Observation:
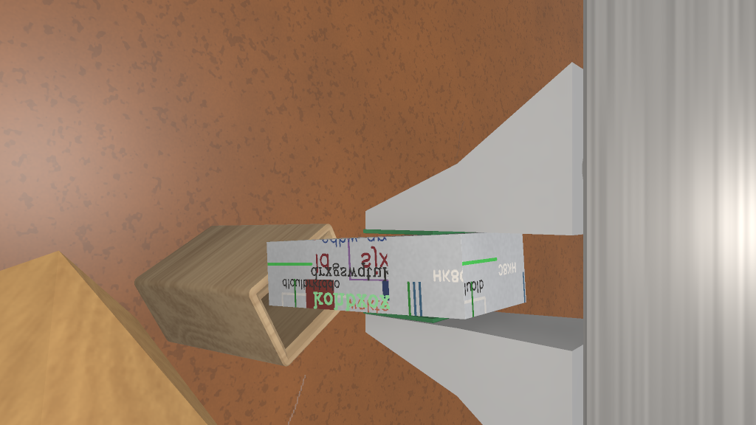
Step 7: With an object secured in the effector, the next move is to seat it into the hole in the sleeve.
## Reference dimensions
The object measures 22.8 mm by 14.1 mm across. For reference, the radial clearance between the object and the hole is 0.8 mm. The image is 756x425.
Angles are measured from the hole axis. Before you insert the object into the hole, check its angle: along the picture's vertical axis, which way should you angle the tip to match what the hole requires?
Up
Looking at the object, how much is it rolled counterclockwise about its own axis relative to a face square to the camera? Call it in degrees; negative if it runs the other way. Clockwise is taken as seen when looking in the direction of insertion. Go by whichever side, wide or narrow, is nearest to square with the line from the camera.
5
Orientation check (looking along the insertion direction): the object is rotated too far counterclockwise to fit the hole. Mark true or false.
False
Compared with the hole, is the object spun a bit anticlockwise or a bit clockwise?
clockwise
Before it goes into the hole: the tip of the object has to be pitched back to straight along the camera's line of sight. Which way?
Toward the lens
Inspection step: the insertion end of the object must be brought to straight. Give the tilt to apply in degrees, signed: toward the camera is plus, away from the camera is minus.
2°
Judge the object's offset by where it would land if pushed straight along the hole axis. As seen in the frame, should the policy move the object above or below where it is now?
Below
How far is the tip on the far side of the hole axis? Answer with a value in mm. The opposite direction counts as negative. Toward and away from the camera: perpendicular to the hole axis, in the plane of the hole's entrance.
-3.8
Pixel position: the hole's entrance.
(309, 292)
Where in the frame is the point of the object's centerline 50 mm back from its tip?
(494, 270)
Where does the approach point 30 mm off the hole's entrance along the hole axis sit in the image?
(410, 300)
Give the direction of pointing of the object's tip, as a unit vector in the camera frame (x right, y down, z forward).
[-0.77, 0.06, 0.64]
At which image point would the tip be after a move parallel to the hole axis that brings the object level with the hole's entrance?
(300, 269)
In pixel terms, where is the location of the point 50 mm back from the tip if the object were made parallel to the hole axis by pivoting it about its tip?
(498, 280)
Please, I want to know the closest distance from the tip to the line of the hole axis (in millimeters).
6.5 mm
